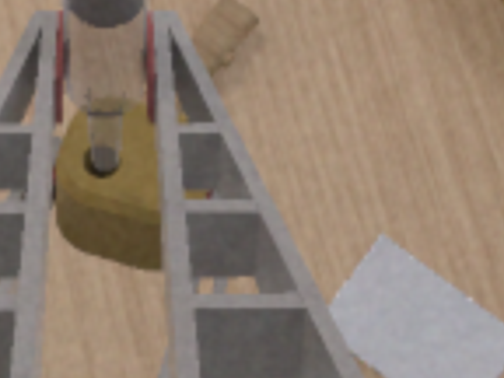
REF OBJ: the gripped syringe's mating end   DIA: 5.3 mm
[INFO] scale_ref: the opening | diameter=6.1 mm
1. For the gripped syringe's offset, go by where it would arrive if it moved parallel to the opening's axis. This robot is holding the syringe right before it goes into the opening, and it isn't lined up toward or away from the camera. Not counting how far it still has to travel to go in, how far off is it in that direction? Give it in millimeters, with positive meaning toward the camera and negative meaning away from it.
+3.6 mm

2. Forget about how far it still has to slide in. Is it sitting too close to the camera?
Yes

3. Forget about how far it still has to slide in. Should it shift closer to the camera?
No

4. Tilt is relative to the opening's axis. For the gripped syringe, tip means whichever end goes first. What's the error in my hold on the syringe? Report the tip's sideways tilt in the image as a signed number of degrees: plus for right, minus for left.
2°
